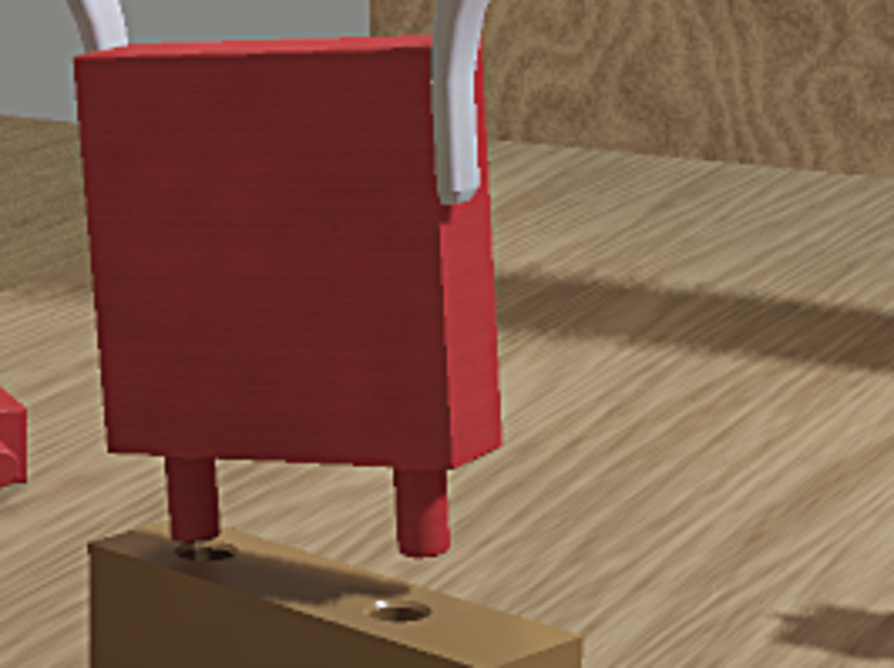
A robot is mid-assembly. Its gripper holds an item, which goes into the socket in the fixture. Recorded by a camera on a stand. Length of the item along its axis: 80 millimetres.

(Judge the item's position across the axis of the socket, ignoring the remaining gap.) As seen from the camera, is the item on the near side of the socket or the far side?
far
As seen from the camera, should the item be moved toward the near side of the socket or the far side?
near
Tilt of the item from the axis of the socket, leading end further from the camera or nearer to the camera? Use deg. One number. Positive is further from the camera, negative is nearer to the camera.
-4
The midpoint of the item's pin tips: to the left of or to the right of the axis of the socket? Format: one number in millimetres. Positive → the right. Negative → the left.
+1.3
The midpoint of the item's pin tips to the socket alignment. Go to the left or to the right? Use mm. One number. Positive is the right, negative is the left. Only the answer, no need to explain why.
-1.3
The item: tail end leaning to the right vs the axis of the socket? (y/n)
no
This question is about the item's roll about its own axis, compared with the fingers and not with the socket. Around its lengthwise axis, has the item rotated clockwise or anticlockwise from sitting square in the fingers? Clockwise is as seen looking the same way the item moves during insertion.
anticlockwise
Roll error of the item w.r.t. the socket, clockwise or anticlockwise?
anticlockwise
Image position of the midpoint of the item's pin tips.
[307, 545]
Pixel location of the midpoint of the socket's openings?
[299, 580]
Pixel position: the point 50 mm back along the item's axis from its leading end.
[286, 238]
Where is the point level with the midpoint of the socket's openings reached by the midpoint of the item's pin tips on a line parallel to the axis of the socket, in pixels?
[307, 570]
